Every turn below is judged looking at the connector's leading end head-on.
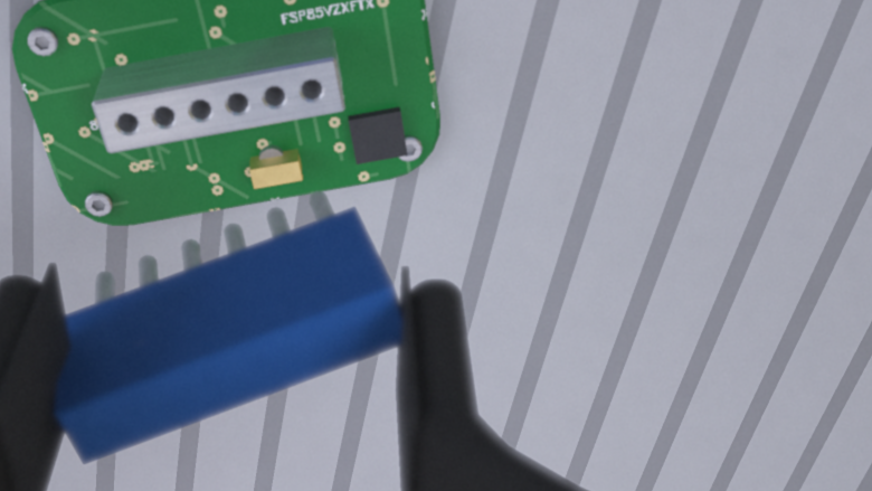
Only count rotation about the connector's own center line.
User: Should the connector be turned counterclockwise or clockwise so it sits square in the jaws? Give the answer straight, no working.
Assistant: counterclockwise
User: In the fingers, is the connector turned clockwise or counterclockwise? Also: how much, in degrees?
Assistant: clockwise, 18 degrees
